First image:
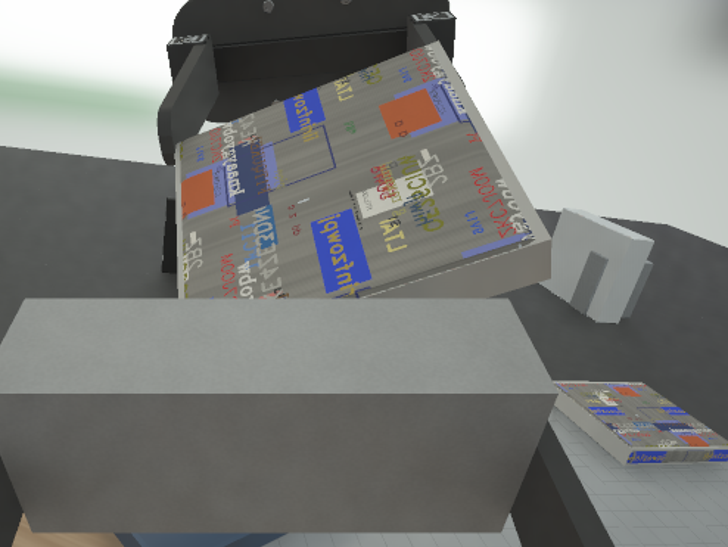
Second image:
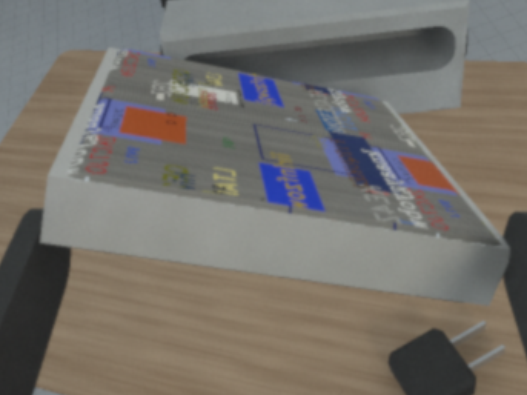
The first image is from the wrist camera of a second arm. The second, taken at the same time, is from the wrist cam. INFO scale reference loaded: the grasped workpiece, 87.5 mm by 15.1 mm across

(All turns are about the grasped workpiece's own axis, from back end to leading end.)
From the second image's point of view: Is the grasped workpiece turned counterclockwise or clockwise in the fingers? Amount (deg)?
14 deg clockwise
